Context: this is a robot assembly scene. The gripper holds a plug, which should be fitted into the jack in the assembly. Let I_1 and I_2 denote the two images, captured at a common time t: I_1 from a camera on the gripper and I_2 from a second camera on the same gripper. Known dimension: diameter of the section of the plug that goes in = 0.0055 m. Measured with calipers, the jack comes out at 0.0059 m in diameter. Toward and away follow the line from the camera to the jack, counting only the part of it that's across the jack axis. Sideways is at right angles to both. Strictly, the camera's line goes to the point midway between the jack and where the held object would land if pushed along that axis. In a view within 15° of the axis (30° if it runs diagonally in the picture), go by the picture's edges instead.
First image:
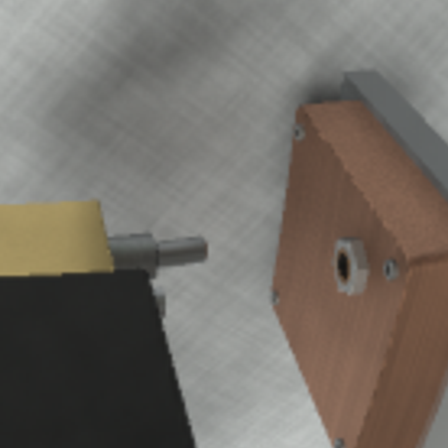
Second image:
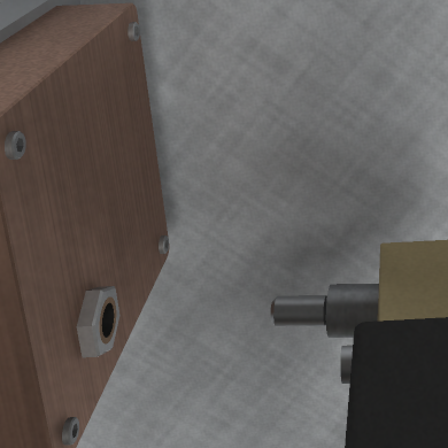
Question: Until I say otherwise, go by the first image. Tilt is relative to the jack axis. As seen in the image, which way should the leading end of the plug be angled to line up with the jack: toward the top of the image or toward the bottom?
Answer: bottom
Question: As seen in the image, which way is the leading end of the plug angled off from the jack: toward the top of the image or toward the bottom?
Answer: top
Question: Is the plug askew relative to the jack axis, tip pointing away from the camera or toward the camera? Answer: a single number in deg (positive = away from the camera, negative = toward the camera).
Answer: 3
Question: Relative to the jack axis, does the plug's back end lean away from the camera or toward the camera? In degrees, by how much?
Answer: toward, 3°
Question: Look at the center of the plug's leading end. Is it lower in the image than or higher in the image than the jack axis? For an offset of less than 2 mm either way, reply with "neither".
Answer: higher
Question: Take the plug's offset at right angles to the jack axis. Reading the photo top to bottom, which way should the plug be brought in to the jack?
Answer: Toward the bottom
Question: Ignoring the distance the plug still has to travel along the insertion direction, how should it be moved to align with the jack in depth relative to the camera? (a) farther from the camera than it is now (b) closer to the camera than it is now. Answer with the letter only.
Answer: b
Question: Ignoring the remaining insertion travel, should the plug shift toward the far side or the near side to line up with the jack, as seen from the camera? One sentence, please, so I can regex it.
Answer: It should shift toward the near side.
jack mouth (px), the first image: (343, 266)
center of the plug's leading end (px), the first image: (205, 248)
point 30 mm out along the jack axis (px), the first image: (201, 284)
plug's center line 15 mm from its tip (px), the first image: (132, 258)
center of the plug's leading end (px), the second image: (272, 311)
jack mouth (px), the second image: (107, 320)
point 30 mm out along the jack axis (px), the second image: (275, 311)
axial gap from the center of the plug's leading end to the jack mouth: 28.3 mm
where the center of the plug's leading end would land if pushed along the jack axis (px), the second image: (122, 319)
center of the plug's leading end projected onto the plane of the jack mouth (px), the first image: (337, 233)
